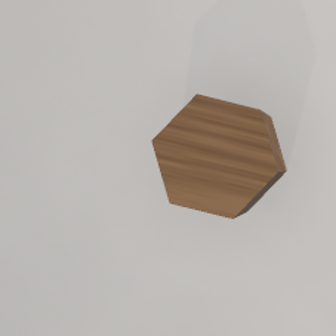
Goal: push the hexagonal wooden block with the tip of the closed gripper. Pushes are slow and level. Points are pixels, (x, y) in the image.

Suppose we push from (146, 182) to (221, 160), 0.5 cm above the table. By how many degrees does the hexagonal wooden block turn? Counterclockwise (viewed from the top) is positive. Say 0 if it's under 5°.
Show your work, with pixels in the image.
In the image, it goes mostly right.
The center of mass is at (224, 157). Projected to the push's height, it's at (230, 157).
The push's line passes through the center of mass.
Pushing right, through the center of mass, slides it with almost no turn.
Answer: 0
